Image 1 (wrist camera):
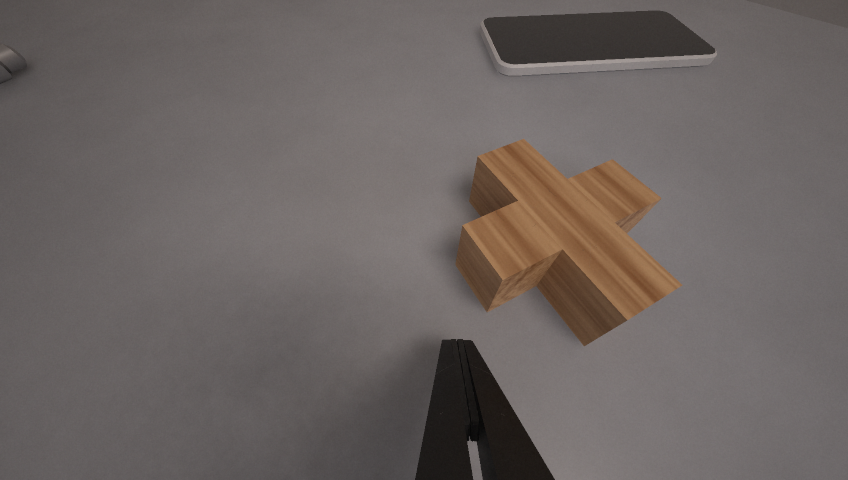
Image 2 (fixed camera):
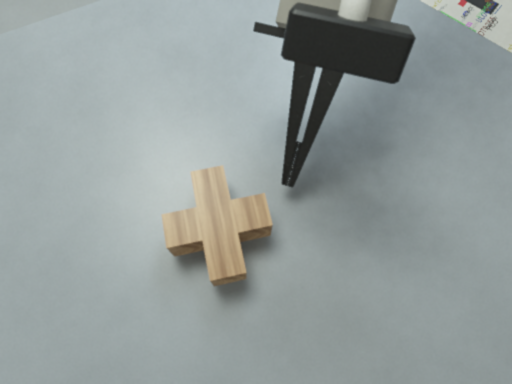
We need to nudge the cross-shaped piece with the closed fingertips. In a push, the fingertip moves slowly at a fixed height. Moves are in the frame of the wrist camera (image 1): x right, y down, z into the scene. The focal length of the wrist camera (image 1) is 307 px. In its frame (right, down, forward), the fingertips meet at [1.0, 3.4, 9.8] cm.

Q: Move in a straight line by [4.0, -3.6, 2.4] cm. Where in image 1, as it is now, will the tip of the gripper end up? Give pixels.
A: [549, 234]

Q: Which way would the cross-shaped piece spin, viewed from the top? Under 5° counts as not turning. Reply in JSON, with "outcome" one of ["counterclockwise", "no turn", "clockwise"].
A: {"outcome": "no turn"}
